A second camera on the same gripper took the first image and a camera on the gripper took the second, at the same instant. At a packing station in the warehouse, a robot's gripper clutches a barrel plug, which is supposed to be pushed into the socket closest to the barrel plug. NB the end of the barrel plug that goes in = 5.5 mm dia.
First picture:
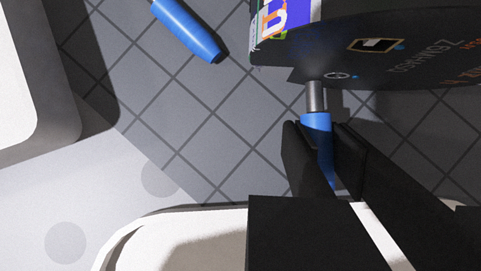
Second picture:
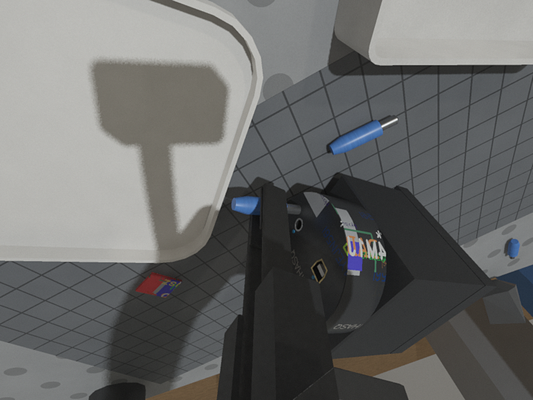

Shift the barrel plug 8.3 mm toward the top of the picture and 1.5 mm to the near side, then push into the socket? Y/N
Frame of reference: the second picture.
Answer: No. That move goes the wrong way. Tilt the barrel plug's rear end 5 degrees toward the top of the picture, pivoting on its tip. Move the barrel plug 8.3 mm toward the bottom of the picture and 1.5 mm to the near side. Then slide it straight in.
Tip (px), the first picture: (313, 80)
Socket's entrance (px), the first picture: (336, 75)
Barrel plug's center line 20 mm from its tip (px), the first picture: (317, 144)
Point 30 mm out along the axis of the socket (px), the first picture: (332, 178)
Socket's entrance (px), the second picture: (298, 224)
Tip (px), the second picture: (299, 209)
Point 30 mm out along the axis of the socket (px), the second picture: (251, 216)
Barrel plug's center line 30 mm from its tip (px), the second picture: (251, 205)
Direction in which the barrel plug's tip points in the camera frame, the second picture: [0.88, 0.09, 0.46]
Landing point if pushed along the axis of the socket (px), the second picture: (299, 209)
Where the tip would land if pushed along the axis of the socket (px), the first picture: (313, 79)
